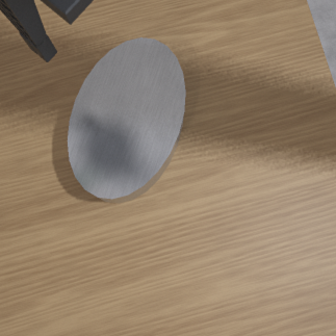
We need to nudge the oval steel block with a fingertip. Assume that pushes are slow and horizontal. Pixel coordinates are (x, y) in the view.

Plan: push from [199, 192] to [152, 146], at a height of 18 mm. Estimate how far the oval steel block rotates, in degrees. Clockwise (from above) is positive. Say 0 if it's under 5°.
0
